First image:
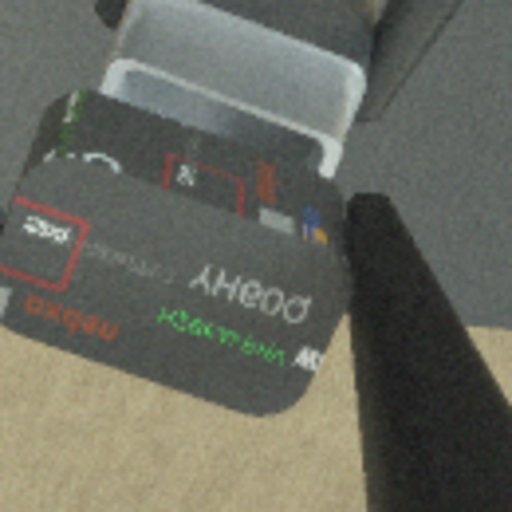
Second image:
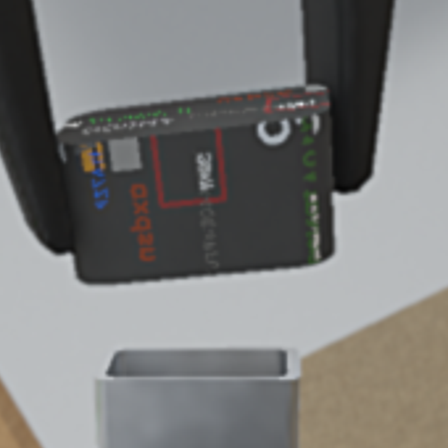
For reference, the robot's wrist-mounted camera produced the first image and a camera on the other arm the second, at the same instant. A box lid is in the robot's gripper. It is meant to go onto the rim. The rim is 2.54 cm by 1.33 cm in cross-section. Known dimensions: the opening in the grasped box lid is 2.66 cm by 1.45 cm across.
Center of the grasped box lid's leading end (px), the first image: (174, 213)
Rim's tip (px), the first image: (208, 151)
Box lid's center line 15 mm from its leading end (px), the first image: (166, 285)
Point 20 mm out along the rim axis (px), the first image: (177, 246)
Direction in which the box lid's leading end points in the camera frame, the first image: [0.08, -0.43, 0.90]
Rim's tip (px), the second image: (198, 362)
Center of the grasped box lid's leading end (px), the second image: (206, 252)
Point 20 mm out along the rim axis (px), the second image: (195, 198)
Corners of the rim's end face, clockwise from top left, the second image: (105, 347), (299, 347), (301, 380), (90, 379)
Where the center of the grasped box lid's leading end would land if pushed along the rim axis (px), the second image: (207, 361)
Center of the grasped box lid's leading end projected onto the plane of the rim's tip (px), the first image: (196, 150)
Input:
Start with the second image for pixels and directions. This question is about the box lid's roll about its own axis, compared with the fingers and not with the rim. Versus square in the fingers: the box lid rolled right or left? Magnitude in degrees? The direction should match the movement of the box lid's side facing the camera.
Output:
Left, 22.2 degrees
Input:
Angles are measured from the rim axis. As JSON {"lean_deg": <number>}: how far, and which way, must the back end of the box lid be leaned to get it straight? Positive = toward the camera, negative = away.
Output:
{"lean_deg": -5.2}
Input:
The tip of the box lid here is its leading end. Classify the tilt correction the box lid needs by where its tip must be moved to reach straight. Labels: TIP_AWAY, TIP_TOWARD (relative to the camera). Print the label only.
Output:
TIP_TOWARD
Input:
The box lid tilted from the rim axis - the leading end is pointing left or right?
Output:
Right
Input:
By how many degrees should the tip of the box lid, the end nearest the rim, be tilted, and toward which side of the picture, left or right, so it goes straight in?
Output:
5.5° to the left
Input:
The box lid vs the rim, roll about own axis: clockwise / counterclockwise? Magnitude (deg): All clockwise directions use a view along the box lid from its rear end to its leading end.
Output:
Clockwise, 1.1 degrees
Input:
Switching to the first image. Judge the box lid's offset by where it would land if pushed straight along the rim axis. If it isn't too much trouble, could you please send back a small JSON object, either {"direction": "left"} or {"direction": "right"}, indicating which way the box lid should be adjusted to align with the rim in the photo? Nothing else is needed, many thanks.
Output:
{"direction": "right"}
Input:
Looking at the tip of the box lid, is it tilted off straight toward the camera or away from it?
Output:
Away
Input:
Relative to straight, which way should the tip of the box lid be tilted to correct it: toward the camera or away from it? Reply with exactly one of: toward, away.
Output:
toward
